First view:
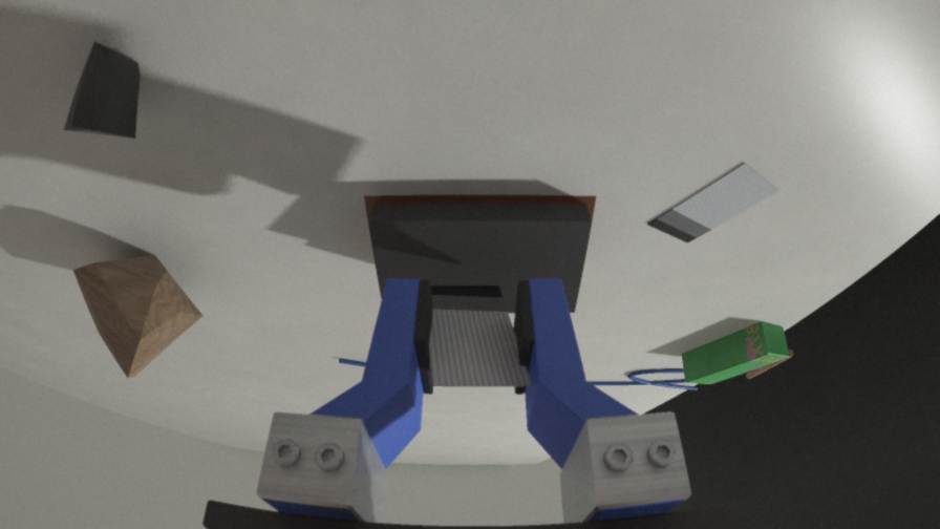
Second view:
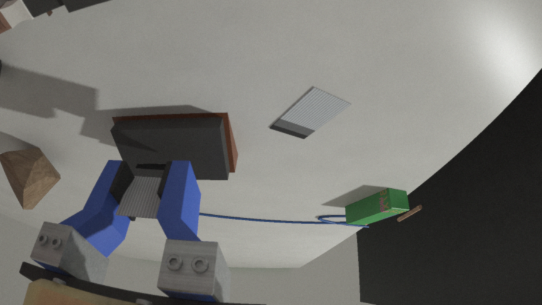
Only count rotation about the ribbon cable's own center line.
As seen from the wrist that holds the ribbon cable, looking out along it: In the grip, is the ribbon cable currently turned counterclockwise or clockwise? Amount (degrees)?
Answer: Clockwise, 8.7°
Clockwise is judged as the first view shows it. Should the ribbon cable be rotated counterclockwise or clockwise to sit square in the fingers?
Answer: Counterclockwise
